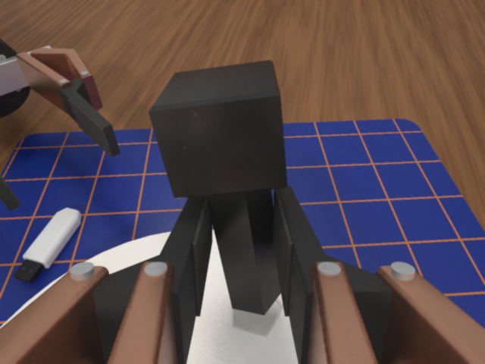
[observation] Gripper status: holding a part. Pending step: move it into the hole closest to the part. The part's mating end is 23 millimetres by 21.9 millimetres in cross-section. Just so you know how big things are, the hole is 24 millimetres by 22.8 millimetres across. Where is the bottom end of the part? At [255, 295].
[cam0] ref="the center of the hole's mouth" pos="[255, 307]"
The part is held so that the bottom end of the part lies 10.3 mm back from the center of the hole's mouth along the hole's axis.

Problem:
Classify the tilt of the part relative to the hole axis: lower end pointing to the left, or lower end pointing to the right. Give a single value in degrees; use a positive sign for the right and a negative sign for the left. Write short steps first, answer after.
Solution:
Lower end at [255, 295]
50 mm back along its center line: [239, 204]
If it were straight, that would be at [259, 233]
The difference has a component of 23.1 px to the left
At about 2.88 px/mm, that's 23.1 / 2.88 = 8.0 mm
Its tail end leans asin(8.0 / 50) = 9° that way, so its lower end points to the right
So: +9
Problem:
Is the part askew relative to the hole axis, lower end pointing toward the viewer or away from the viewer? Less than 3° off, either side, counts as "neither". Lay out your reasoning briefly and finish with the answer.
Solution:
If it were straight, the part would be seen about 23° from end-on
It's seen about 39° from end-on
Its tail end leans 39 - 23 = 16° away from the viewer, so its lower end points toward the viewer
So: toward
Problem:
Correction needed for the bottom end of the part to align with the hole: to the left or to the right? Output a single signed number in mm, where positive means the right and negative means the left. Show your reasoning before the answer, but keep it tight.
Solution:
Lower end at [255, 295], hole at [255, 307]
Gap along the axis ≈ 10.3 mm
Pushed straight in, it lands at [254, 304]
Its miss has a component of 0.7 px to the left
Scale that way ≈ 2.17 px/mm
Offset = 0.7 / 2.17 = 0.3 mm
So: +0.3
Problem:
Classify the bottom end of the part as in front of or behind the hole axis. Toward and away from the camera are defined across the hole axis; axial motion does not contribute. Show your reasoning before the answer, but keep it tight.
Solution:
Lower end at [255, 295], hole at [255, 307]
Gap along the axis ≈ 10.3 mm
Pushed straight in, it lands at [254, 304]
Its miss has a component of 3.6 px away from the viewer
Scale that way ≈ 2.14 px/mm
Offset = 3.6 / 2.14 = 1.7 mm
So: behind
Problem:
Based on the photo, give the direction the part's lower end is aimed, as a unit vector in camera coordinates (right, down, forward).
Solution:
[0.13, 0.83, 0.53]
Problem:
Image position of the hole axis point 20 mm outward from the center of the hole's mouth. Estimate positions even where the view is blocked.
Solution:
[256, 289]
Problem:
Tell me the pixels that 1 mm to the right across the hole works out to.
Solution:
2.2
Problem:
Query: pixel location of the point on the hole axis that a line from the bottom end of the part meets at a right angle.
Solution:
[255, 298]
